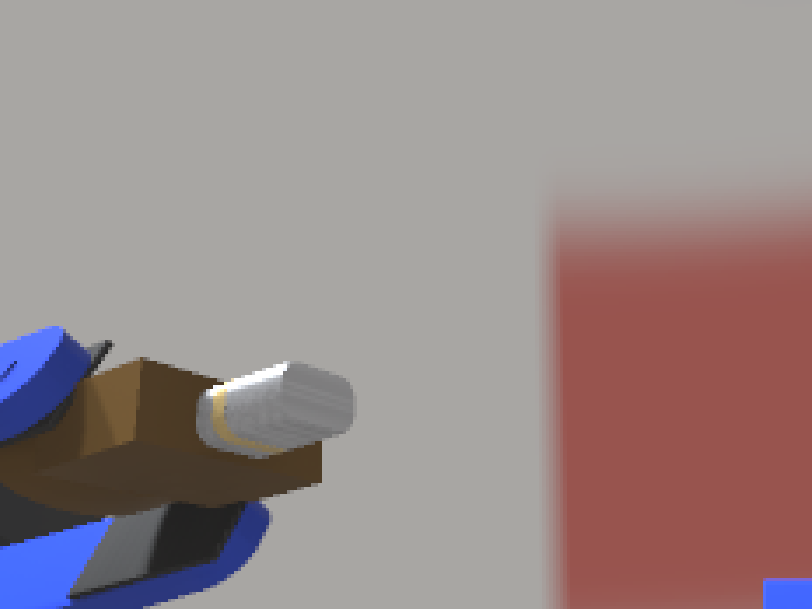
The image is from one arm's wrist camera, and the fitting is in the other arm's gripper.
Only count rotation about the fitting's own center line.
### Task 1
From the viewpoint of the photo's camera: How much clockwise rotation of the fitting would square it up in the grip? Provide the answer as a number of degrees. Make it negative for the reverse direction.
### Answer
27
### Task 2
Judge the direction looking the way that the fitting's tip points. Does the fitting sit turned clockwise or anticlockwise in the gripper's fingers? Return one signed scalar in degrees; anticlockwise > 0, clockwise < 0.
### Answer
-27
